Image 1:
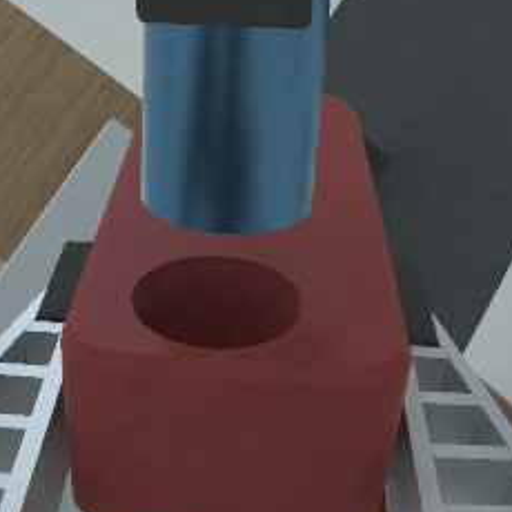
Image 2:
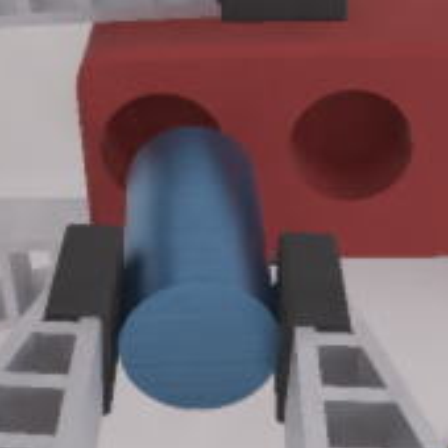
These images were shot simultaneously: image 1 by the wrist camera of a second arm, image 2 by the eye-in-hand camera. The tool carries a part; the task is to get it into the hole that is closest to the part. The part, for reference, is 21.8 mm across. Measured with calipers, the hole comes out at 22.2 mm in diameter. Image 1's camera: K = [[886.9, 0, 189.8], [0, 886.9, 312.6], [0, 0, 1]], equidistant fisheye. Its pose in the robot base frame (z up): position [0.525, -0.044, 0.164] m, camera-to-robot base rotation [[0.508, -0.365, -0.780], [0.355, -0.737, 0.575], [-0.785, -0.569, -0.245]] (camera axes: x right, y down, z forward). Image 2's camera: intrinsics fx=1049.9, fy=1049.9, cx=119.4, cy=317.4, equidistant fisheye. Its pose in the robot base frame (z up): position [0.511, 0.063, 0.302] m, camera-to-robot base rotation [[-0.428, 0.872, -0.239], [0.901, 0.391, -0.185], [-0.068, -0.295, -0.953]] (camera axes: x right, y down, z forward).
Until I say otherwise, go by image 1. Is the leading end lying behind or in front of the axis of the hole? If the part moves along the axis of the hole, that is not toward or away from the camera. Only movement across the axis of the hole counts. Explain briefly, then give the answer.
Image 1: leading end at (226, 197), hole at (217, 298)
Image 2: leading end at (191, 184), hole at (162, 149)
Let g be the gap along the axis, d the offset away from image 1's camera, and s the offset to the right in image 1
s ≈ 0.6 mm
In image 1 it looks 12.9 mm out along the axis: 0.84 g + 0.54 d = 12.9
In image 2 it looks 5.5 mm across the axis (right is positive): 0.98 d + 0.18 s = 5.5
Solving: g = 11.8 mm, d = 5.5 mm
Final answer: Behind
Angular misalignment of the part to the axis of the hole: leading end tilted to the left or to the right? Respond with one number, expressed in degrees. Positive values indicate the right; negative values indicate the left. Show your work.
Leading end at (226, 197)
20 mm back along its center line: (235, 44)
If it were straight, that would be at (233, 46)
The difference has a component of 1.5 px to the right
At about 8.45 px/mm, that's 1.5 / 8.45 = 0.2 mm
Its back end leans asin(0.2 / 20) = 1° that way, so its leading end points to the left
Final answer: -1
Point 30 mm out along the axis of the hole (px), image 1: (227, 75)
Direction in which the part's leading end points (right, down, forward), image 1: [-0.04, 0.86, 0.51]
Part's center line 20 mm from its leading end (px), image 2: (195, 249)
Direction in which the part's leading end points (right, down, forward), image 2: [0.03, -0.60, 0.80]
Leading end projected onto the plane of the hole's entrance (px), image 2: (193, 151)
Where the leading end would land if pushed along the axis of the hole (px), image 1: (222, 277)
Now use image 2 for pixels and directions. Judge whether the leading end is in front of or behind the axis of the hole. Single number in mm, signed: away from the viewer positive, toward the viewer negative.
-0.2
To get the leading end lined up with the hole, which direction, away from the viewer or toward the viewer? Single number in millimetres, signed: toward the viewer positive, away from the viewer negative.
-0.2
